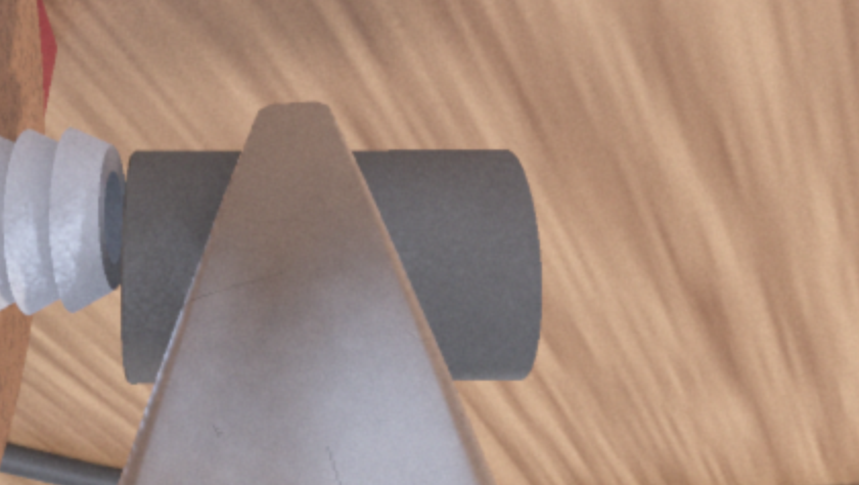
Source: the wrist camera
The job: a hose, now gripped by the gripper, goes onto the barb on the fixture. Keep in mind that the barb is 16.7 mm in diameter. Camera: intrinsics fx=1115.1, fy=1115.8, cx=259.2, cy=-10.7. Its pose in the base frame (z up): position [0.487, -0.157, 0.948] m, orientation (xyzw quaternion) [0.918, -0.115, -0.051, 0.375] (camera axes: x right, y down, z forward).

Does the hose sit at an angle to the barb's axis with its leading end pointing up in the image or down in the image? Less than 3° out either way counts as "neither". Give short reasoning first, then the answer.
Leading end at [130, 264]
30 mm back along its center line: [458, 262]
If it were straight, that would be at [463, 250]
The difference has a component of 12.6 px down in the image
At about 11.4 px/mm, that's 12.6 / 11.4 = 1.1 mm
Its back end leans asin(1.1 / 30) = 2° that way, so its leading end points up in the image
=> neither

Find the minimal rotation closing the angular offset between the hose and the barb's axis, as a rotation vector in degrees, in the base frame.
[0, -2, 6]

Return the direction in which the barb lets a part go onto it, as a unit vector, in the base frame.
[-0.99, 0.16, 0.00]

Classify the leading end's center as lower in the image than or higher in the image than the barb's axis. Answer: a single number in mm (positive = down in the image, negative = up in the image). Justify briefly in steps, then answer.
Leading end at [130, 264], barb at [114, 216]
Gap along the axis ≈ 1.3 mm
Pushed straight on, it lands at [116, 265]
Its miss has a component of 48.6 px down in the image
Scale that way ≈ 11.24 px/mm
Offset = 48.6 / 11.24 = 4.3 mm
=> 4.3

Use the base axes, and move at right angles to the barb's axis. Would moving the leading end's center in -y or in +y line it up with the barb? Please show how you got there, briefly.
Move down in the image ≈ -4.3 mm, along [-0.09, -0.54, 0.84]
Move away from the camera ≈ -0.7 mm, along [-0.13, -0.83, -0.55]
y: -4.3 × -0.54 + -0.7 × -0.83 = 2.9 mm
=> +y

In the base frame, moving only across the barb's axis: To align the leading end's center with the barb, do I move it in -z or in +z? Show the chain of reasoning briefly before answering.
Move down in the image ≈ -4.3 mm, along [-0.09, -0.54, 0.84]
Move away from the camera ≈ -0.7 mm, along [-0.13, -0.83, -0.55]
z: -4.3 × 0.84 + -0.7 × -0.55 = -3.2 mm
=> -z

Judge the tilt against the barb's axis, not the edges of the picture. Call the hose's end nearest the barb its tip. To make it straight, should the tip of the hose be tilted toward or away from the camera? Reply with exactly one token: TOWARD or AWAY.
AWAY
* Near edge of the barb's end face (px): [98, 215]
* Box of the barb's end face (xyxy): [98, 145, 127, 289]
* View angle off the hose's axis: 85°
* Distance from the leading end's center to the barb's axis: 4.4 mm
